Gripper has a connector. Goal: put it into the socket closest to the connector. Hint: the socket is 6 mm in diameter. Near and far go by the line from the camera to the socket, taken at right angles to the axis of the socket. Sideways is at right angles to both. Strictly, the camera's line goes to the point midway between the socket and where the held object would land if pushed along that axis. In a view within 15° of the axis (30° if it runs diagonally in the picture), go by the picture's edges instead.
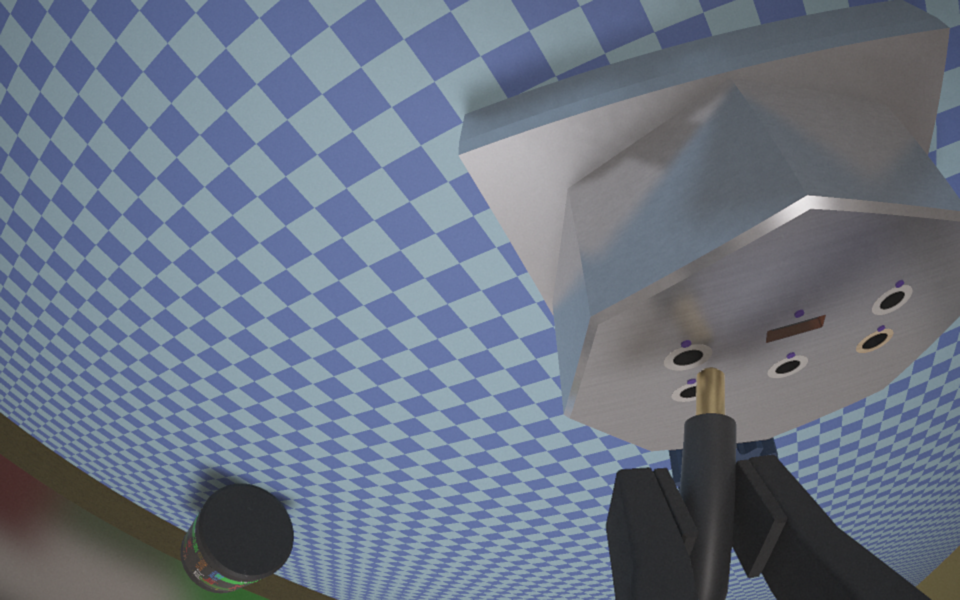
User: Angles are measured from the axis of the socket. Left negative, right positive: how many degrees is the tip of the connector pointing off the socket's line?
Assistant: 12°
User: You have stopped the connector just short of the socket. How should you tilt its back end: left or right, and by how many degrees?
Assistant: Right, 12°
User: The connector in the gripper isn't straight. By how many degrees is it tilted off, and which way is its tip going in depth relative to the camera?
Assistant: 7°, tip away from the camera
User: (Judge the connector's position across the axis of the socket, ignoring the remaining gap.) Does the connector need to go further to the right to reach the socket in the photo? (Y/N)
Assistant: N
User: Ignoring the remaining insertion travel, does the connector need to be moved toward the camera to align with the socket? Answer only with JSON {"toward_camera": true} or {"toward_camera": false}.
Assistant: {"toward_camera": true}
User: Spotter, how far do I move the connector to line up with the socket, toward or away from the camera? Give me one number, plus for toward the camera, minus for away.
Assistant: +2.8 mm
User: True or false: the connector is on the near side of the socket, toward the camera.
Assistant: False
